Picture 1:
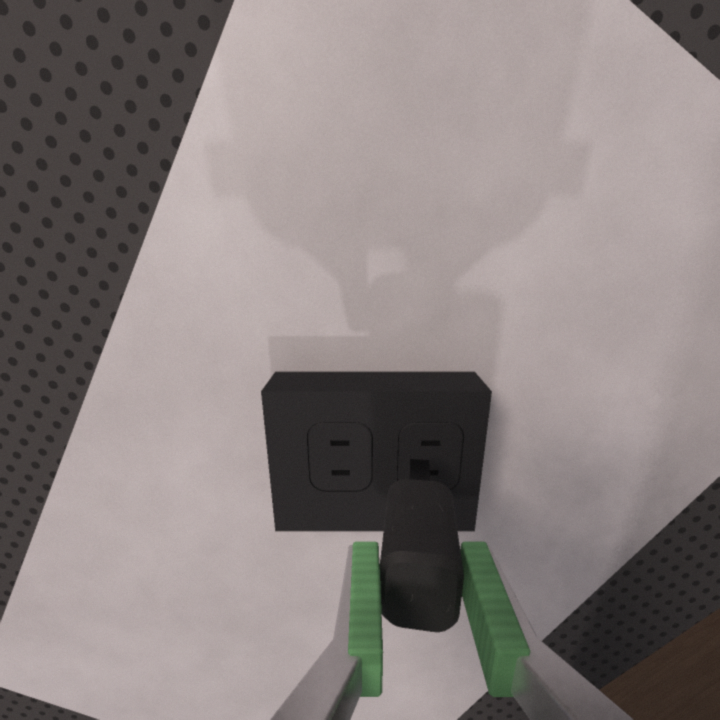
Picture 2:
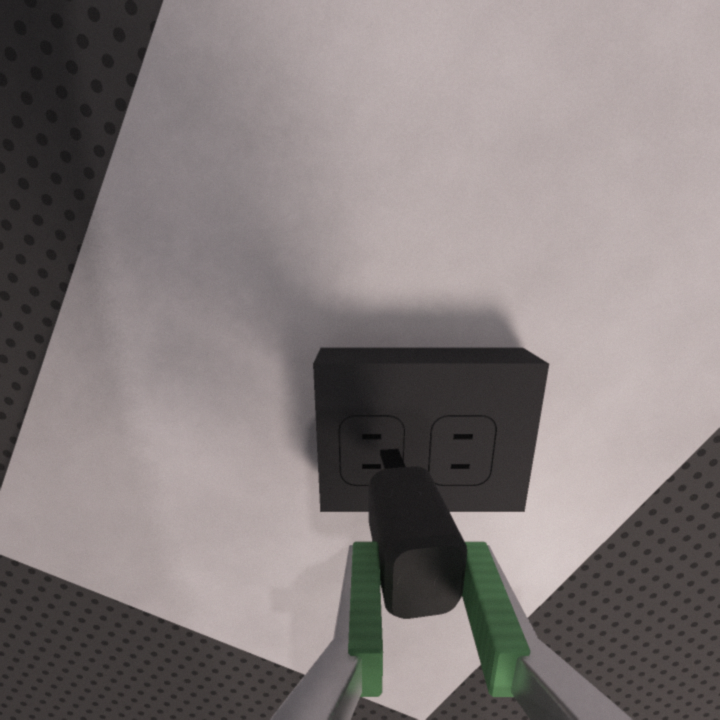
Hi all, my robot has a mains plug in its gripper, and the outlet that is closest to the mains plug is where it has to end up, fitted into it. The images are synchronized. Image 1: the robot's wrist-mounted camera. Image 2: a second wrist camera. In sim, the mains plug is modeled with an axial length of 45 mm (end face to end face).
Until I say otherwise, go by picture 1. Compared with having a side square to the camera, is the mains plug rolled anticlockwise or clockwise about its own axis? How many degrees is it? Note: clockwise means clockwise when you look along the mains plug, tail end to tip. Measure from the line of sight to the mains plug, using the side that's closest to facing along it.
3° clockwise

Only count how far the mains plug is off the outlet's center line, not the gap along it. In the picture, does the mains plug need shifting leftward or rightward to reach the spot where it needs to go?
It needs shifting rightward.

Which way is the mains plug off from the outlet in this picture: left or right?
left
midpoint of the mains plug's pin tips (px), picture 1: (418, 476)
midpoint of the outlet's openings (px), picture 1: (429, 458)
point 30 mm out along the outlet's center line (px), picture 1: (447, 517)
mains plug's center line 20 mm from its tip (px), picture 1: (419, 518)
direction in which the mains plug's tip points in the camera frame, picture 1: [0.13, -0.31, 0.94]
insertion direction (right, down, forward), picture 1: [0.00, -0.32, 0.95]
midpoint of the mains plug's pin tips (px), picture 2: (388, 466)
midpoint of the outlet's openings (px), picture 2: (371, 451)
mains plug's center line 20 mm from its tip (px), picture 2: (401, 506)
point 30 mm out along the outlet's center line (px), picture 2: (373, 508)
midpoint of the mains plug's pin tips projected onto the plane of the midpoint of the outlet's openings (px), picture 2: (386, 450)
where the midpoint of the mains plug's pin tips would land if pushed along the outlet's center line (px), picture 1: (414, 459)
